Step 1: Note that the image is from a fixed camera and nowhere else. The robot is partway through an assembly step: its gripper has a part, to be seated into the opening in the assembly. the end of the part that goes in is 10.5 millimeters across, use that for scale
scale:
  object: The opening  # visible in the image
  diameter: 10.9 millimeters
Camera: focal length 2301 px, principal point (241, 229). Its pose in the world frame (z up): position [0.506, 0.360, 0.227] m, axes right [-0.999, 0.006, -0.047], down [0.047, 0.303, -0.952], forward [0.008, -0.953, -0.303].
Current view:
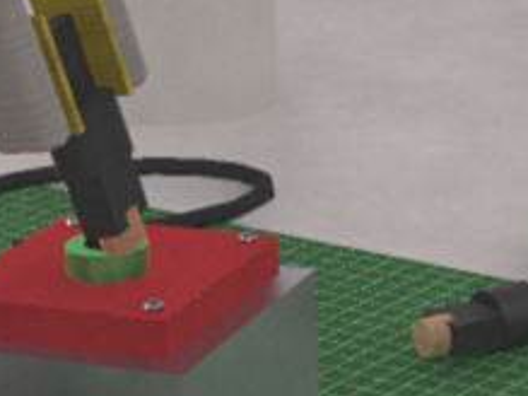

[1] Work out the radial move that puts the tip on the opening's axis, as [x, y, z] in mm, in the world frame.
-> [4.8, -9.5, 0.0]

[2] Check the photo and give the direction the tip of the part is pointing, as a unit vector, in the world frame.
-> [-0.25, -0.08, -0.97]

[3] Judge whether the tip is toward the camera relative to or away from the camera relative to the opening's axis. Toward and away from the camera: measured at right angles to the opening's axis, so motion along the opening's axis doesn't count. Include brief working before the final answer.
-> Tip at (125, 245), opening at (106, 243)
Gap along the axis ≈ 2.3 mm
Pushed straight in, it lands at (125, 255)
Its miss has a component of 13.3 px toward the camera
Scale that way ≈ 1.36 px/mm
Offset = 13.3 / 1.36 = 9.8 mm
So: toward

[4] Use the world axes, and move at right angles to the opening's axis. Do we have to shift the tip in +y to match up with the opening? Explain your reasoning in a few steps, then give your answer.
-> Move right ≈ -4.2 mm, along [-1.00, -0.07, 0.00]
Move away from the camera ≈ 9.8 mm, along [0.07, -1.00, 0.00]
y: -4.2 × -0.07 + 9.8 × -1.0 = -9.5 mm
So: no

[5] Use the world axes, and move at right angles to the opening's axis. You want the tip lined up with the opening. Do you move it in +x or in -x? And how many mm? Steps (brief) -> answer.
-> Move right ≈ -4.2 mm, along [-1.00, -0.07, 0.00]
Move away from the camera ≈ 9.8 mm, along [0.07, -1.00, 0.00]
x: -4.2 × -1.0 + 9.8 × 0.07 = 4.9 mm
So: +x, 4.9 mm

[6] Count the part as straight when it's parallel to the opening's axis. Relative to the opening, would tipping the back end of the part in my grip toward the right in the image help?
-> Yes

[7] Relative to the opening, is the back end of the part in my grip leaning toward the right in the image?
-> No
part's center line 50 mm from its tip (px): (54, 42)
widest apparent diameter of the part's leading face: 44 px
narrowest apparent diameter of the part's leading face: 16 px
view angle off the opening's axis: 72 deg
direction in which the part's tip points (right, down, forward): [0.29, 0.88, 0.37]
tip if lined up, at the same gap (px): (106, 233)
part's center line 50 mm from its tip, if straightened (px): (111, 28)
